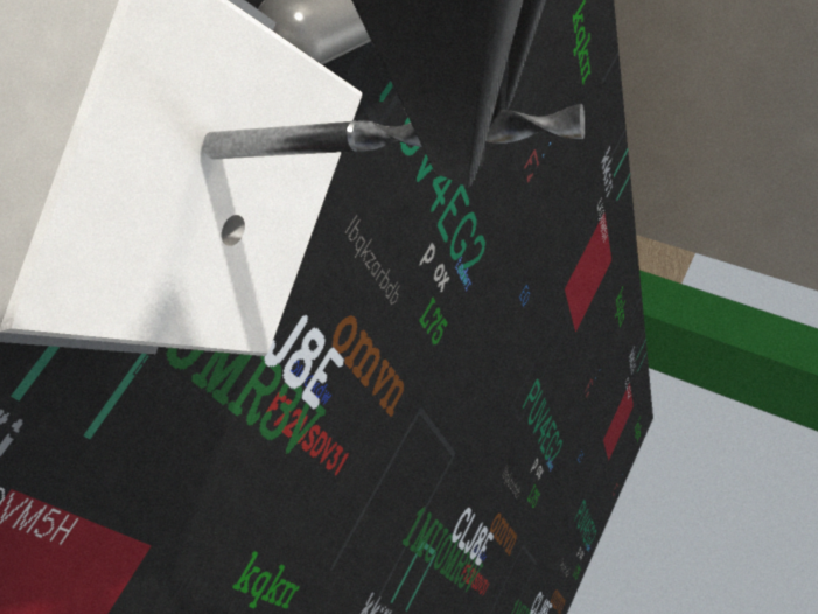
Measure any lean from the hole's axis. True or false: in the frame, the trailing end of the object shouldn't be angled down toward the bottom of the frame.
False

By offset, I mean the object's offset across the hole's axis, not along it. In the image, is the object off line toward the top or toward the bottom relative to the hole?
Toward the top

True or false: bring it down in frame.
True

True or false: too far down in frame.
False

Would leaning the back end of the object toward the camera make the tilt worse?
Yes

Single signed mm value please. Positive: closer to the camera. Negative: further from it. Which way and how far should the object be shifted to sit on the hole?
-13.6

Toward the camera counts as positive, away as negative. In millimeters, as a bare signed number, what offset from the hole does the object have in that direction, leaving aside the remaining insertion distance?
13.6

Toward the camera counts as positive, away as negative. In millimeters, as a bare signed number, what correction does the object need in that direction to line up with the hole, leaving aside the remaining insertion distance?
-13.6
